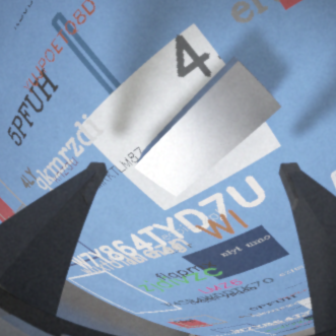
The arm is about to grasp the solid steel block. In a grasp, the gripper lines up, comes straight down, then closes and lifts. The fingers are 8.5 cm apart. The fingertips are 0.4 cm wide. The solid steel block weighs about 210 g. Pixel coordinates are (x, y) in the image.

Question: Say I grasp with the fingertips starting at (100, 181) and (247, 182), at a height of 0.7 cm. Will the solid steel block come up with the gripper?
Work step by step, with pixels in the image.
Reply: Way in: clear.
The fingers overlap it by 0.9 cm from their tips.
They meet a corner or a slope.
That's too steep for friction to hold.
Answer: No.
